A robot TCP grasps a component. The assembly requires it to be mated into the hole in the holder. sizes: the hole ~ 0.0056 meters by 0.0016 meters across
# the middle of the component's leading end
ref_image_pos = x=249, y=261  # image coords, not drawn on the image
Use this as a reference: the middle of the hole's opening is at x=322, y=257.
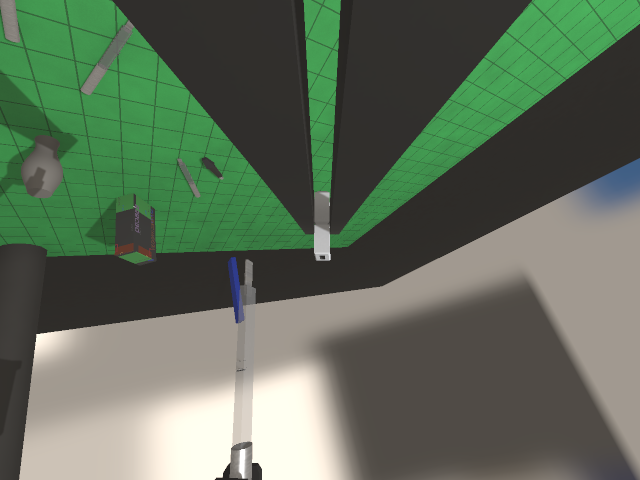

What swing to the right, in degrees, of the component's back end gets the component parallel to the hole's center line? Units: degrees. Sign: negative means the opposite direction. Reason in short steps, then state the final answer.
Tip at x=249, y=261
50 mm back along its center line: x=242, y=424
If it were straight, that would be at x=234, y=423
The difference has a component of 9.3 px to the right
At about 3.46 px/mm, that's 9.3 / 3.46 = 2.7 mm
Its back end leans asin(2.7 / 50) = 3° that way, so its tip points to the left
So: -3
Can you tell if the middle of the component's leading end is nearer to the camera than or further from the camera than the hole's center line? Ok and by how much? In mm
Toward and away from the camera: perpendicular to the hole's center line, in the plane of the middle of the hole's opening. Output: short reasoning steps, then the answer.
Tip at x=249, y=261, hole at x=322, y=257
Gap along the axis ≈ 0.2 mm
Pushed straight in, it lands at x=249, y=260
Its miss has a component of 5.5 px further from the camera
Scale that way ≈ 0.73 px/mm
Offset = 5.5 / 0.73 = 7.5 mm
So: further, 7.5 mm
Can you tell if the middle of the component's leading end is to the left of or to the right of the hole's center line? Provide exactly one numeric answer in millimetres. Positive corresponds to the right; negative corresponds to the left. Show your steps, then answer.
Tip at x=249, y=261, hole at x=322, y=257
Gap along the axis ≈ 0.2 mm
Pushed straight in, it lands at x=249, y=260
Its miss has a component of 73.0 px to the left
Scale that way ≈ 2.85 px/mm
Offset = 73.0 / 2.85 = 25.6 mm
So: -25.6
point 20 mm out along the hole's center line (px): x=322, y=317
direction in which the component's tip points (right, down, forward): [-0.06, -0.93, 0.37]
